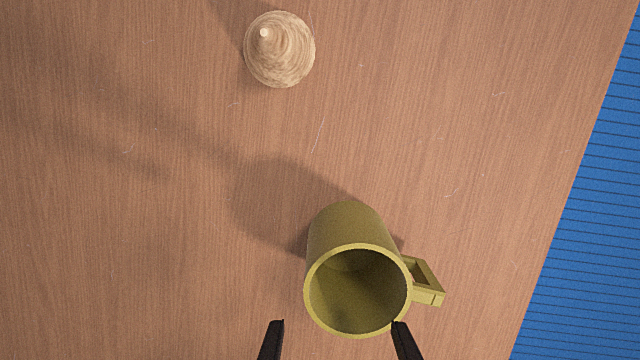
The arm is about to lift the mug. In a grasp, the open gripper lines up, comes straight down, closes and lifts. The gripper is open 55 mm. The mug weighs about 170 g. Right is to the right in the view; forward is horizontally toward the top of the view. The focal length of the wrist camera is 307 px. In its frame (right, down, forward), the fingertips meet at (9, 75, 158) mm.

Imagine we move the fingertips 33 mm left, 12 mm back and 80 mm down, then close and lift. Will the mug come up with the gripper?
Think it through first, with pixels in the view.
Open fingertips: (253, 264) and (324, 264)
Their height above the table: 30 mm
Way in: clear.
The fingers overlap it by 48 mm from their tips.
Width at the pads: 4 mm
Once gripped, the pads press on it head-on.
Weight: about 170 g
Center of mass: (359, 259), 38 mm horizontally from the middle of where it's gripped
The pads can hold that.
Answer: Yes.
